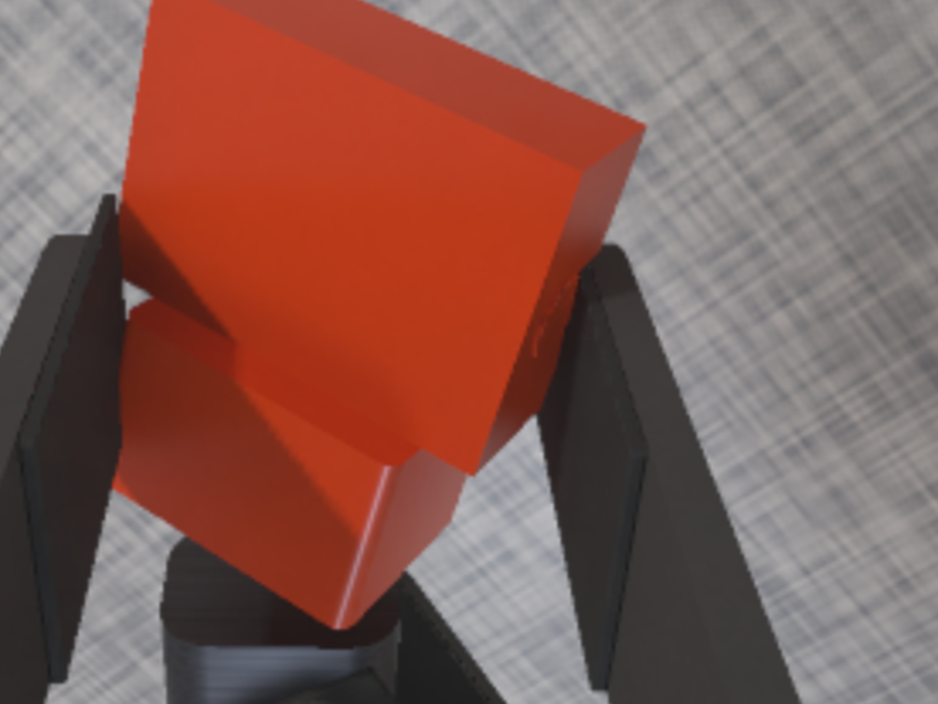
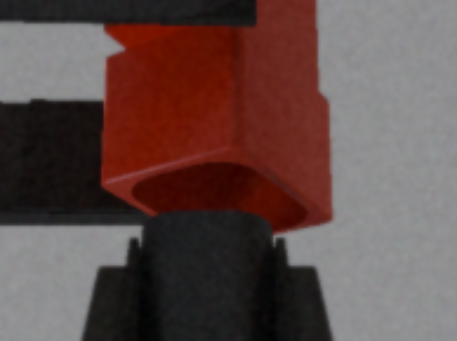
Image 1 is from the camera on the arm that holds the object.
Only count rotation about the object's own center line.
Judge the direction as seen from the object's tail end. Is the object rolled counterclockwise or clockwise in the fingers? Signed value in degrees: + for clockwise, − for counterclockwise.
32

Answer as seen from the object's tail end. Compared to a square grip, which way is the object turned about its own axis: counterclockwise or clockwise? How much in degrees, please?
32° clockwise

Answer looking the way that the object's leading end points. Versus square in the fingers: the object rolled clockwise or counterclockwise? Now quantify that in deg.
32° clockwise

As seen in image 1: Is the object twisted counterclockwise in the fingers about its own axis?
No
